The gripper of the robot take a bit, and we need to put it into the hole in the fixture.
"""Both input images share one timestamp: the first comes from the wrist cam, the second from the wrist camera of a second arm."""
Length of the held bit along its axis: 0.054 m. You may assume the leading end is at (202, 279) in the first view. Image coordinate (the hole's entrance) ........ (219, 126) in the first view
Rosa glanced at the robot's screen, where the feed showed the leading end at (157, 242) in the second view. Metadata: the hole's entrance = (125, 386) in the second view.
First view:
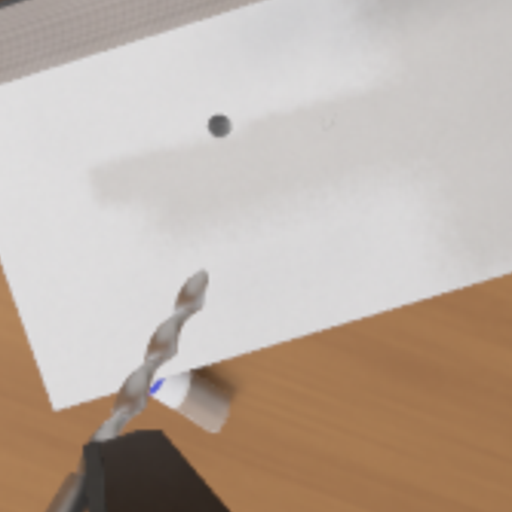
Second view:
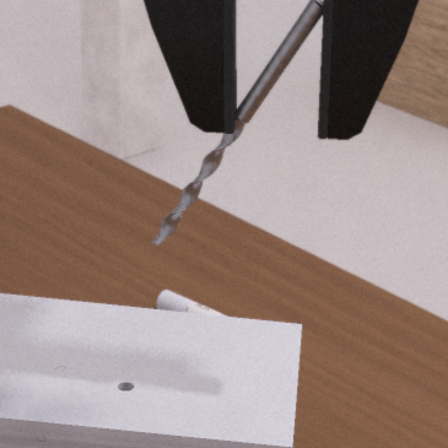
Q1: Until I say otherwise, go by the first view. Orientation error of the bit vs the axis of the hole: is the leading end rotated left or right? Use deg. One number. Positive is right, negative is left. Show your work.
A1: Leading end at (202, 279)
30 mm back along its center line: (78, 489)
If it were straight, that would be at (238, 482)
The difference has a component of 161.1 px left
At about 11.15 px/mm, that's 161.1 / 11.15 = 14.4 mm
Its back end leans asin(14.4 / 30) = 29° that way, so its leading end points right
So: 29
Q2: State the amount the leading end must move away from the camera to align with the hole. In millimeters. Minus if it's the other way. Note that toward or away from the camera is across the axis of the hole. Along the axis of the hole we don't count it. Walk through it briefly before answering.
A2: The first view: leading end at (202, 279), hole at (219, 126)
The second view: leading end at (157, 242), hole at (125, 386)
Let g be the gap along the axis, d the offset away from the first view's camera, and s the offset to the right in the first view
s ≈ -6.0 mm
In the first view it looks 15.0 mm out along the axis: 0.44 g + 0.9 d + 0.03 s = 15.0
In the second view it looks 27.2 mm out along the axis: 0.82 g + 0.54 d + 0.16 s = 27.2
Solving: g = 34.3 mm, d = 0.1 mm
So: -0.1
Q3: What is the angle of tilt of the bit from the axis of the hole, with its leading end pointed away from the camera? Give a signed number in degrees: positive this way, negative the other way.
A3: -3
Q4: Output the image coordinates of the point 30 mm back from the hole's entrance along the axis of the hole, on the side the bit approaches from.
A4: (250, 248)
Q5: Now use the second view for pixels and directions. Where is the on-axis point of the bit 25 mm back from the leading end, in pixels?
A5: (227, 139)
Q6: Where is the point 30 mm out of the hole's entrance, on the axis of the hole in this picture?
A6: (125, 256)
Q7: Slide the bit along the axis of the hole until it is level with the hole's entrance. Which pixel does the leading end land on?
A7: (154, 390)
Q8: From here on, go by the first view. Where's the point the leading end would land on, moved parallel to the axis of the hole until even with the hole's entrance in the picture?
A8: (177, 135)
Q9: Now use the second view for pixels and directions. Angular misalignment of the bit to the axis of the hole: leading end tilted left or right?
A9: Left
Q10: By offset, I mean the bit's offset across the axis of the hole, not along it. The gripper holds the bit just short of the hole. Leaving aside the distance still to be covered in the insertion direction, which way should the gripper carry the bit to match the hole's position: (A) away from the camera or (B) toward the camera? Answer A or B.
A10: A
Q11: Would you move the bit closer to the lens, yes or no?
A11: No
